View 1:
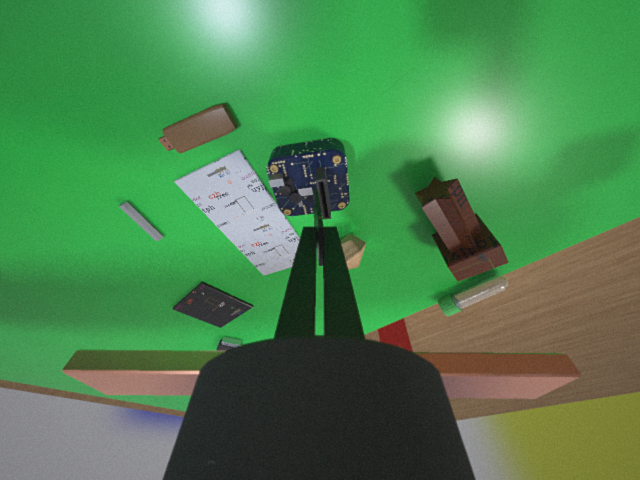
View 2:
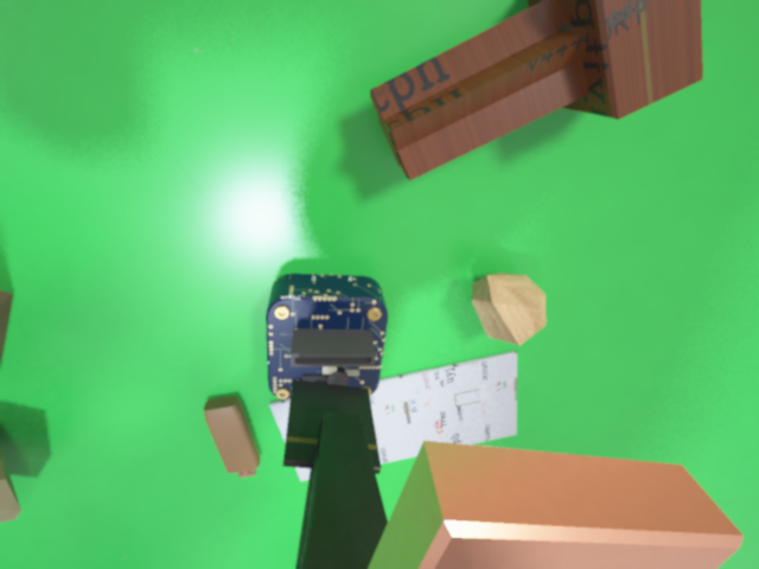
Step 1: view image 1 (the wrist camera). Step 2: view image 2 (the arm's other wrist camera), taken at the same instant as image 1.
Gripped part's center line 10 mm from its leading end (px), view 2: (331, 407)
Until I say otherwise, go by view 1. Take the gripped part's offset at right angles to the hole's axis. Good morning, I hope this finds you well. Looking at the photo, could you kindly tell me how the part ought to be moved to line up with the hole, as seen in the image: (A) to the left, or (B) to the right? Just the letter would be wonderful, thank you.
B
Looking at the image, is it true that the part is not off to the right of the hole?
Yes
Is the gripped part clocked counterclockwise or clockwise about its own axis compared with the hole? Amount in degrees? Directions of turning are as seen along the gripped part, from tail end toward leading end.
9 degrees clockwise
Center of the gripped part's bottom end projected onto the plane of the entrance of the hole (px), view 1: (315, 200)
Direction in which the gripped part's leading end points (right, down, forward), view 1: [-0.09, -0.66, 0.74]
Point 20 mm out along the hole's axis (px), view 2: (335, 406)
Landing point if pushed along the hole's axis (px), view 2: (330, 371)
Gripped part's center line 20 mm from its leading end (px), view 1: (318, 231)
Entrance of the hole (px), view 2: (333, 360)
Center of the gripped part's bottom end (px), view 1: (315, 207)
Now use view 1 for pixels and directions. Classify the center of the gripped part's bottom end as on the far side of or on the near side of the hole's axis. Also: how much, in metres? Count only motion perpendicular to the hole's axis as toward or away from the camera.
0.0001 m to the near side
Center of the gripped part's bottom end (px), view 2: (330, 386)
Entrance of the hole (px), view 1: (324, 200)
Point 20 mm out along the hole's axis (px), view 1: (324, 223)
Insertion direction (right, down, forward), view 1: [0.01, -0.68, 0.73]
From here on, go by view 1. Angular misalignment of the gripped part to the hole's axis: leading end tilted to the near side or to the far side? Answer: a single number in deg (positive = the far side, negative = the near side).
1
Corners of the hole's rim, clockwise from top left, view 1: (318, 182), (323, 181), (328, 217), (324, 217)
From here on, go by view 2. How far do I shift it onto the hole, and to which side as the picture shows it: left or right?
1.2 mm to the right
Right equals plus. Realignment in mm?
1.2 mm
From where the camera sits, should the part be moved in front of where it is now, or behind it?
in front
